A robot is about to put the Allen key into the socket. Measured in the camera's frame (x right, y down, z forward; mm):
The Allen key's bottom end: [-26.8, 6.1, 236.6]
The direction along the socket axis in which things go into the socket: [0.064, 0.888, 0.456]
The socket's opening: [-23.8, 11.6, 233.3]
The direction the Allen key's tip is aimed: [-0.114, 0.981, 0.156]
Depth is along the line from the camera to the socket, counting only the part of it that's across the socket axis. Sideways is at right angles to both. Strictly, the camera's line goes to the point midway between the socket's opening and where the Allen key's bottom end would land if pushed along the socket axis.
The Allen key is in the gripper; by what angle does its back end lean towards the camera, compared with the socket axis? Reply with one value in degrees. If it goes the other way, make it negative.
-17
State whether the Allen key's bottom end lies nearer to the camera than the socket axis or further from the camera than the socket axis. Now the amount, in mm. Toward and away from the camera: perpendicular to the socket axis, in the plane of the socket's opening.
6 mm further
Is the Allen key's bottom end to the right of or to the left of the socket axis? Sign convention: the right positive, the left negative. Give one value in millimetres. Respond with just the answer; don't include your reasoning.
-2
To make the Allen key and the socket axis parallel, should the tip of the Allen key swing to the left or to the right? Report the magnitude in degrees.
13 degrees right
